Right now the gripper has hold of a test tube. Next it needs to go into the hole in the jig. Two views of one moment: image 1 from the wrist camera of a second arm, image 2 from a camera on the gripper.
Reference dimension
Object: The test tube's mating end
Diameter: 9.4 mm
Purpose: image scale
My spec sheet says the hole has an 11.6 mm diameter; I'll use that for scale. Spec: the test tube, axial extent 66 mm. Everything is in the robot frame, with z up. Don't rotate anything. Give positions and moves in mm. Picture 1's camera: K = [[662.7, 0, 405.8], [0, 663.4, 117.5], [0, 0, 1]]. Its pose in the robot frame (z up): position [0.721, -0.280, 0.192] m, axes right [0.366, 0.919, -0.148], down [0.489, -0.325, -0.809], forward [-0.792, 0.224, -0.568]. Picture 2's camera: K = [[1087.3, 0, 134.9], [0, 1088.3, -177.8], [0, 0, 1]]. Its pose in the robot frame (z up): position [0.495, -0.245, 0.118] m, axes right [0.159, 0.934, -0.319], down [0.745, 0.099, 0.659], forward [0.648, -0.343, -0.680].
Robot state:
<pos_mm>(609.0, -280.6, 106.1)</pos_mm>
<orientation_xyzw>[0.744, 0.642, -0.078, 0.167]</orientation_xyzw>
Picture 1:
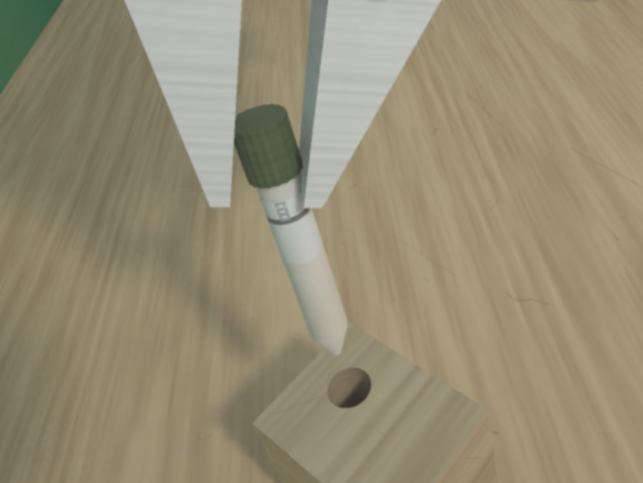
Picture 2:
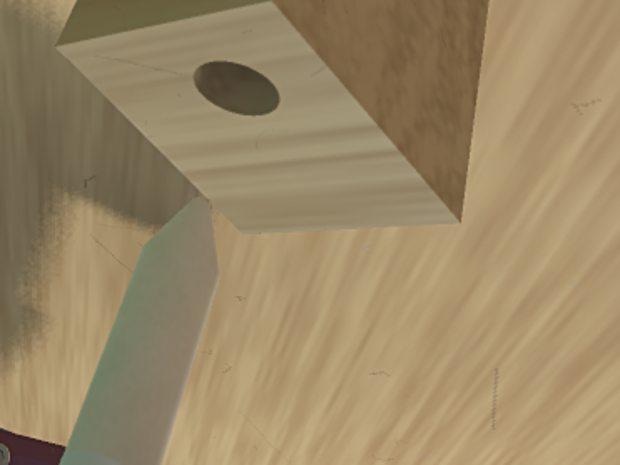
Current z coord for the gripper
106.1
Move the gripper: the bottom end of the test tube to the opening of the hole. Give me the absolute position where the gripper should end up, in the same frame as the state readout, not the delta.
(608.1, -280.5, 90.0)
